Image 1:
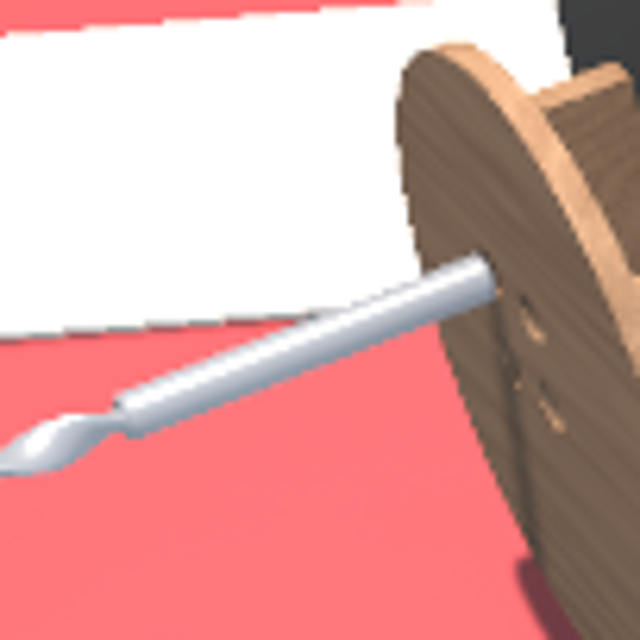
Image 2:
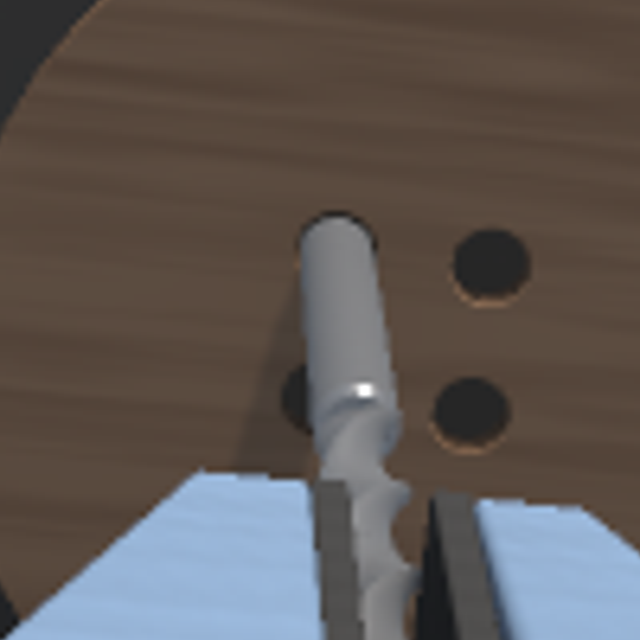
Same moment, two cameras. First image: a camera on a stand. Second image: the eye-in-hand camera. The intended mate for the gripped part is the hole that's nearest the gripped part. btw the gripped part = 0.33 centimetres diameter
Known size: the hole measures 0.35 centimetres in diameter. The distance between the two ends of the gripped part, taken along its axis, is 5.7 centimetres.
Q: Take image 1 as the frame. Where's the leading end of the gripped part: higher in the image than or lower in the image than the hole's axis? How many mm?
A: 0.0 mm
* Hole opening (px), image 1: (490, 274)
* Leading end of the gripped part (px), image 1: (488, 275)
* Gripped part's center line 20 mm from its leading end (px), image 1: (206, 386)
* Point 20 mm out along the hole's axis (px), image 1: (208, 384)
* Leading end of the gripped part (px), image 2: (336, 252)
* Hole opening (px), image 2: (336, 251)
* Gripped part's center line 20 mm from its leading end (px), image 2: (351, 382)
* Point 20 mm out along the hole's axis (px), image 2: (351, 379)
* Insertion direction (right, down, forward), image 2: [-0.03, -0.33, 0.94]
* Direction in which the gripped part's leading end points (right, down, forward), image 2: [-0.03, -0.33, 0.94]
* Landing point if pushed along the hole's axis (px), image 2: (335, 251)
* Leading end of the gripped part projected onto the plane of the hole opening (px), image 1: (490, 274)
